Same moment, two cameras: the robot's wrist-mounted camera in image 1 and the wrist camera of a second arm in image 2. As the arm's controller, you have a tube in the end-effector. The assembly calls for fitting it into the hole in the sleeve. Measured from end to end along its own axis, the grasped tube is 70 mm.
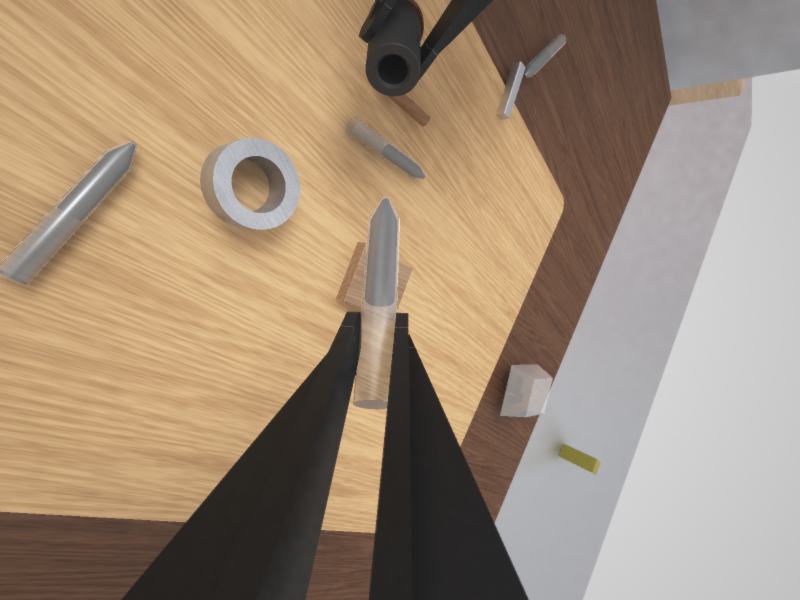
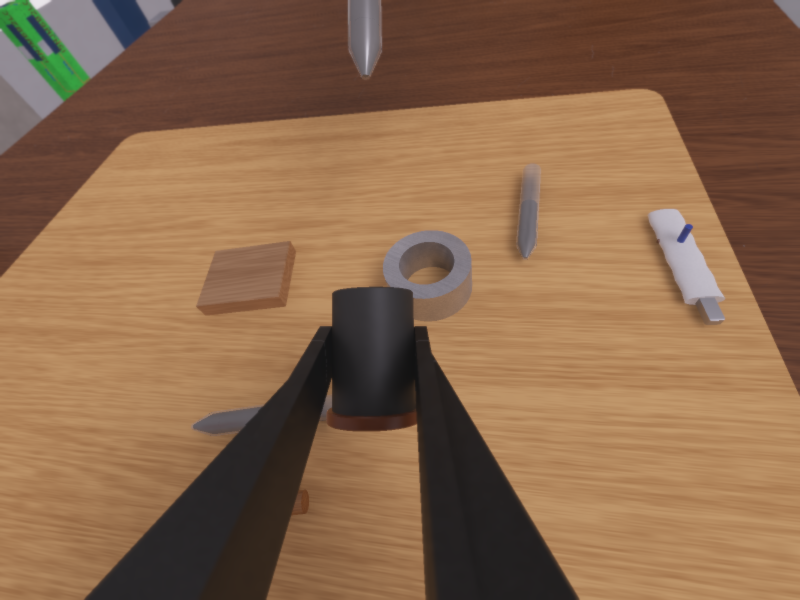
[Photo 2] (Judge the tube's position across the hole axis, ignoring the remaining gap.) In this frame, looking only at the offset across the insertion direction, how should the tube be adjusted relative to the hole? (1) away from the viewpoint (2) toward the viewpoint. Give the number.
2
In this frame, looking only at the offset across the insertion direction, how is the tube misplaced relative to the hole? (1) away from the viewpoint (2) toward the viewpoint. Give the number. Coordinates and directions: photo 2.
1
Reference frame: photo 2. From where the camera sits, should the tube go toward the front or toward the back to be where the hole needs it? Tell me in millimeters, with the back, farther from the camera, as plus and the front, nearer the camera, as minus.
-2.0 mm
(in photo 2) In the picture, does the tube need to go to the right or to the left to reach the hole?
It needs to go to the right.
